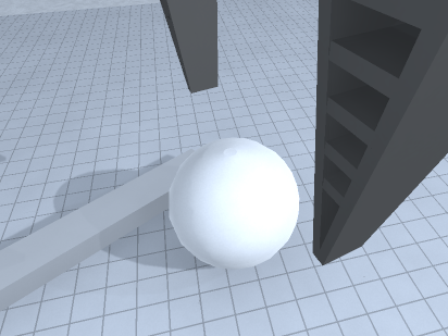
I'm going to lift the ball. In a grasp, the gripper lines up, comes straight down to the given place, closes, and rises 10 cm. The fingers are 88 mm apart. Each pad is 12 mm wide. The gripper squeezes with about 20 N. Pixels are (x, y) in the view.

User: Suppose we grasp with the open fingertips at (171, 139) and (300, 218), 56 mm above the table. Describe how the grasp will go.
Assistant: It slips out of the fingers as they lift.
